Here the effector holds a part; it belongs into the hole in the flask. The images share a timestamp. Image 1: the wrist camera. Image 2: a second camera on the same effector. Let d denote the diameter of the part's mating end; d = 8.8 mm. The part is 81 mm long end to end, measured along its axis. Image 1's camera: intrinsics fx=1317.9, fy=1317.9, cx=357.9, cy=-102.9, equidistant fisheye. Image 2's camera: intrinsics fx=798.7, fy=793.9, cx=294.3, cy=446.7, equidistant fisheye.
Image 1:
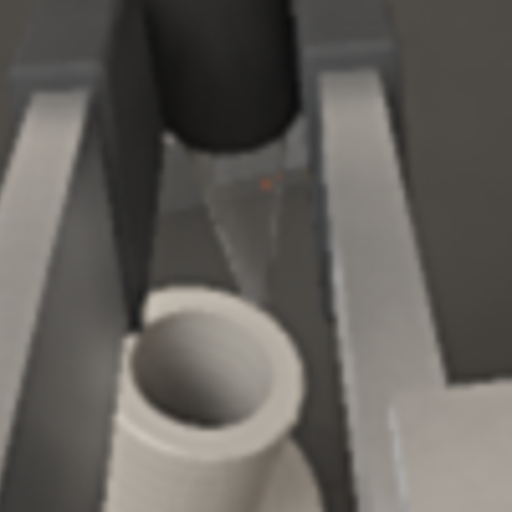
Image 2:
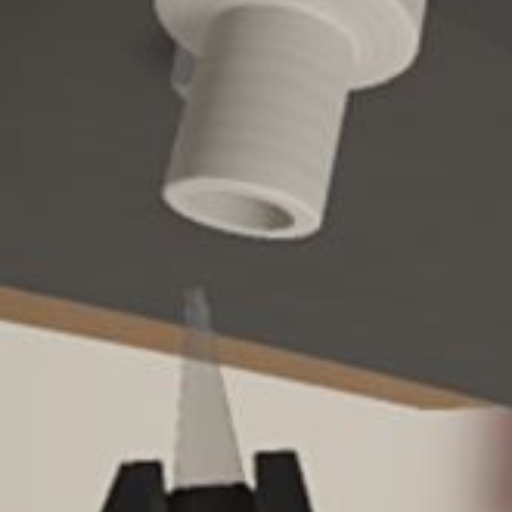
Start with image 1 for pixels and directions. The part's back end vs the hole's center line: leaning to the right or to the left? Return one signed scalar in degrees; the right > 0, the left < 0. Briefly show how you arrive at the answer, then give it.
Tip at [257, 303]
30 mm back along its center line: [224, 54]
If it were straight, that would be at [334, 58]
The difference has a component of 105.6 px to the left
At about 13.57 px/mm, that's 105.6 / 13.57 = 7.8 mm
Its back end leans asin(7.8 / 30) = 15° that way, so its tip points to the right
So: -15
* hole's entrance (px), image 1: [201, 368]
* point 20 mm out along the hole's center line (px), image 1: [238, 236]
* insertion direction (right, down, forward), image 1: [-0.24, 0.80, 0.54]
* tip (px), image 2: [195, 290]
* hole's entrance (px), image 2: [240, 211]
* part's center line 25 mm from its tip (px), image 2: [209, 493]
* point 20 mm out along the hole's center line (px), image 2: [207, 365]
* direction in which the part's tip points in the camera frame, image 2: [-0.08, -1.00, 0.01]
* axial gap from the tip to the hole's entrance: 11.1 mm
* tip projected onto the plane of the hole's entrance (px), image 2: [214, 206]
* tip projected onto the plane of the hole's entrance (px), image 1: [236, 371]
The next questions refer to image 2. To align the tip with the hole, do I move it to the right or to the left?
right
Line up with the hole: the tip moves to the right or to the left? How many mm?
right, 3.3 mm
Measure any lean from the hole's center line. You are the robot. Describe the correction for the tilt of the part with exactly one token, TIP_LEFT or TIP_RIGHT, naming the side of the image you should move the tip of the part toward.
TIP_RIGHT
